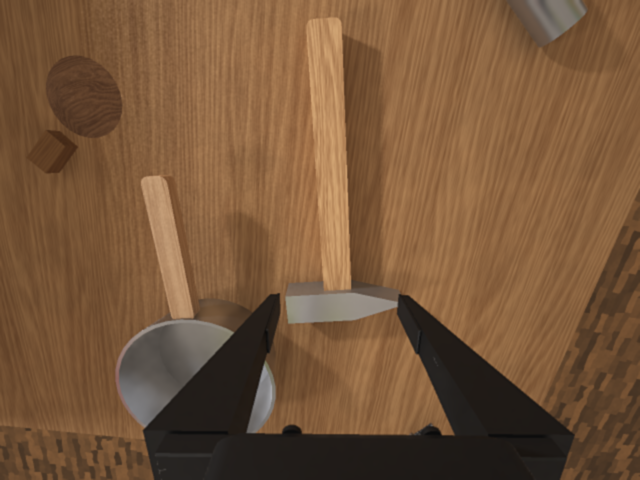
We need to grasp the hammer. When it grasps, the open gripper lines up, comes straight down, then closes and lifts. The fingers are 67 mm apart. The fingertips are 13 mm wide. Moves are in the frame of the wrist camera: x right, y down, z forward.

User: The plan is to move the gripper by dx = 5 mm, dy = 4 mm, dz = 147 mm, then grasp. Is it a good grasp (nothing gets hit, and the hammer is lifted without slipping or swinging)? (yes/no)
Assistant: yes
